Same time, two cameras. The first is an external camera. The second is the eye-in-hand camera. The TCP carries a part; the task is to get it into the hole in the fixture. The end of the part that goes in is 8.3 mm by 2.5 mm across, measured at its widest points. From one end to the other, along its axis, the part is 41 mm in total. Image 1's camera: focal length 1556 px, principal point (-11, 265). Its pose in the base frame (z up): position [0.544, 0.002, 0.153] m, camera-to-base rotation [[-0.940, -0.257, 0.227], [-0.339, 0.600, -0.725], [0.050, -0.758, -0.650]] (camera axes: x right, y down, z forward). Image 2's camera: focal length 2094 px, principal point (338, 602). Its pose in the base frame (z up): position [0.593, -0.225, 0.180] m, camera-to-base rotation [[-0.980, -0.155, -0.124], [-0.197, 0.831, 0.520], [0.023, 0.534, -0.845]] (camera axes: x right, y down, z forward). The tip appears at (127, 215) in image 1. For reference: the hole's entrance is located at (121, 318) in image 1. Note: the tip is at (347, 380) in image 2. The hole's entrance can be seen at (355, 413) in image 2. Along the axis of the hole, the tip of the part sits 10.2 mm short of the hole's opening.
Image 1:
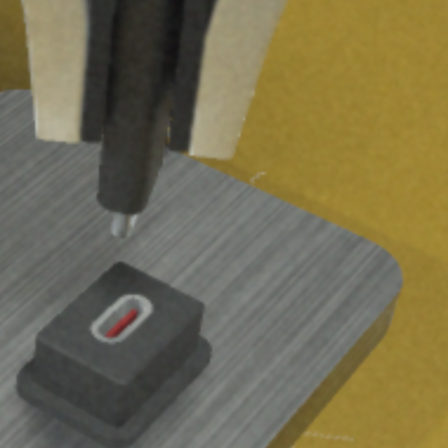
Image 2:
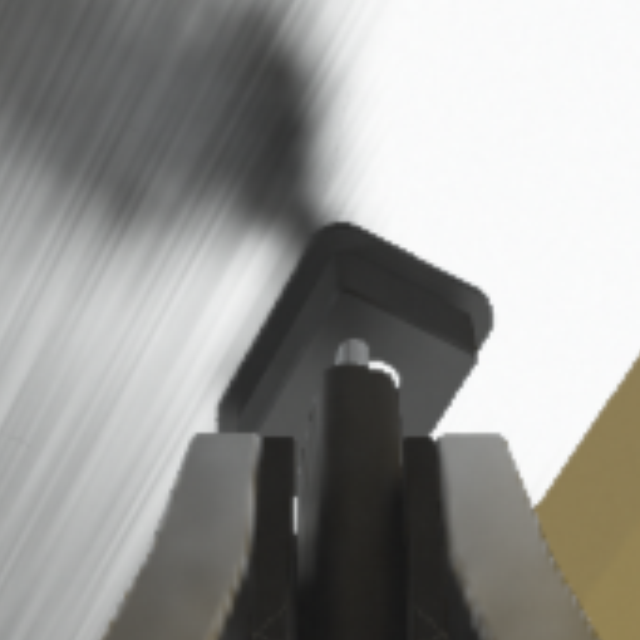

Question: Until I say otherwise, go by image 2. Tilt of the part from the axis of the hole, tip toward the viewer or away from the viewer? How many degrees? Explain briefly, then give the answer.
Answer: If it were straight, the part would be seen about 26° from end-on
It's seen about 35° from end-on
Its back end leans 35 - 26 = 9° away from the viewer, so its tip points toward the viewer
Final answer: 9° toward
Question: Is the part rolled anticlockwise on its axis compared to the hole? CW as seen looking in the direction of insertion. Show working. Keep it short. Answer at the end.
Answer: Across its tip, its midline runs from (331, 377) to (362, 382)
Matched to the hole, that would run from (333, 373) to (360, 386)
So it's rolled about 18° anticlockwise
Final answer: Yes
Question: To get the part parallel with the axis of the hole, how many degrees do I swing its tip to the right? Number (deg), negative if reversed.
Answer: -2
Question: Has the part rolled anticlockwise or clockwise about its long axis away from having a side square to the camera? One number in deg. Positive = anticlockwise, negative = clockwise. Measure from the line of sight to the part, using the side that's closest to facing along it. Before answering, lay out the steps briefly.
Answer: Across its tip, its midline runs from (331, 377) to (362, 382)
Square to the camera, that would run from (331, 380) to (362, 380)
So it's rolled about 11° clockwise
Final answer: -11
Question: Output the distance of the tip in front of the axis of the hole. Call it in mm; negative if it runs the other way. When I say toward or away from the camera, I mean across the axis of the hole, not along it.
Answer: 8.3
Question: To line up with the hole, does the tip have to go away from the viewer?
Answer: Yes
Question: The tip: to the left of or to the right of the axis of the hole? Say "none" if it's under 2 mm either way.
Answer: none
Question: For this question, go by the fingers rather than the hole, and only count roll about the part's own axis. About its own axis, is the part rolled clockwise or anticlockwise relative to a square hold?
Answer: Clockwise
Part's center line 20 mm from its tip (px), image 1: (139, 101)
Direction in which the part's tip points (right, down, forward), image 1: [0.00, 0.65, 0.76]
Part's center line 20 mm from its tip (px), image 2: (347, 538)
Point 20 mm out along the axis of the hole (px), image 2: (363, 530)
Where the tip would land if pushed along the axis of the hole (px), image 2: (343, 326)
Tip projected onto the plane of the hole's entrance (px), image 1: (119, 276)
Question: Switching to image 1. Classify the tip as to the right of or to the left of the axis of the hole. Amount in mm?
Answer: 1.1 mm left
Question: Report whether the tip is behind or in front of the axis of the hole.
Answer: Behind
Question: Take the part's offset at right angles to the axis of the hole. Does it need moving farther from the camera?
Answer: No.
